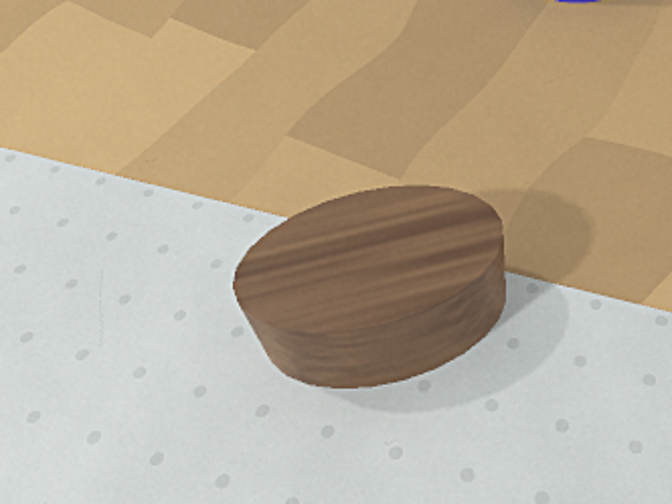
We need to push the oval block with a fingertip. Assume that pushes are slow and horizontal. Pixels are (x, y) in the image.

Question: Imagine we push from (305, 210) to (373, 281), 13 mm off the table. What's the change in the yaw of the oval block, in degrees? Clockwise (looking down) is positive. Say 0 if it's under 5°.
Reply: 0
